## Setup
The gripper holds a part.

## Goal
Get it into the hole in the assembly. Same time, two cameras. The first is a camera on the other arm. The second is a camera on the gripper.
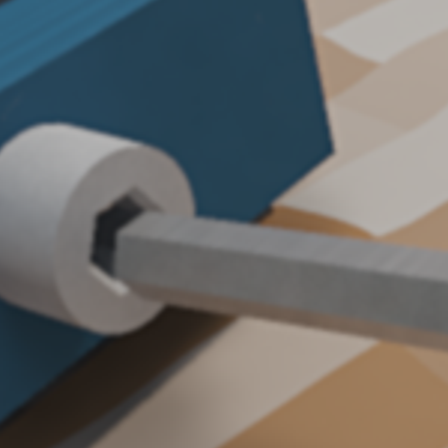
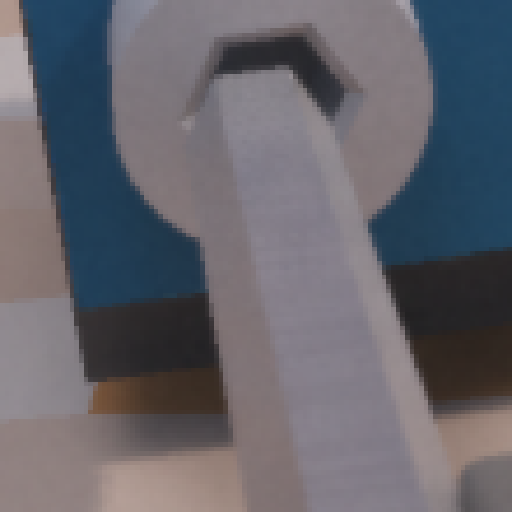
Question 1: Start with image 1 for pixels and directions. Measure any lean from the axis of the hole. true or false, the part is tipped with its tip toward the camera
false
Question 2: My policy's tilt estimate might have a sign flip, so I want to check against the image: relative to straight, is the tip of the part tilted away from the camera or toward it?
The tip is tilted away from the camera.
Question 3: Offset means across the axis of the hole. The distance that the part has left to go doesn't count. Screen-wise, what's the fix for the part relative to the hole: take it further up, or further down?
Take it further up on the screen.
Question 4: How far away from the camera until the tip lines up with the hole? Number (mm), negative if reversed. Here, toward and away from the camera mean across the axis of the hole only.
+0.8
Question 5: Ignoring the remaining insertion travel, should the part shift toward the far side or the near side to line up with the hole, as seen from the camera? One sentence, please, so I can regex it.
It should shift toward the far side.
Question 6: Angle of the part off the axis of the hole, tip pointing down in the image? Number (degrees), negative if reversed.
+6
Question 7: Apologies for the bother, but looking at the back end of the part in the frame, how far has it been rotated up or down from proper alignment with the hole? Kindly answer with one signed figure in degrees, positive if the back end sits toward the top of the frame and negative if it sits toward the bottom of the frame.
+6°
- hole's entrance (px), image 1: (128, 240)
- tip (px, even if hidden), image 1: (140, 254)
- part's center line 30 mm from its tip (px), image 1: (351, 287)
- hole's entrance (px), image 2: (272, 108)
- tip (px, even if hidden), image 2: (256, 132)
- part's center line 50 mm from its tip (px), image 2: (330, 418)
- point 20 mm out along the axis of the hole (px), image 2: (295, 235)
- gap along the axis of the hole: 3.1 mm
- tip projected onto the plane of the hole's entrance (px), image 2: (254, 114)
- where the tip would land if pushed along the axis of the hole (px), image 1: (120, 248)
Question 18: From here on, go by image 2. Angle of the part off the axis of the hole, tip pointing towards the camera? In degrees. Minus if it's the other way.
-7
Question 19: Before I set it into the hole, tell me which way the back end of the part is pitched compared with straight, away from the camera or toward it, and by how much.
Toward the camera by 7°
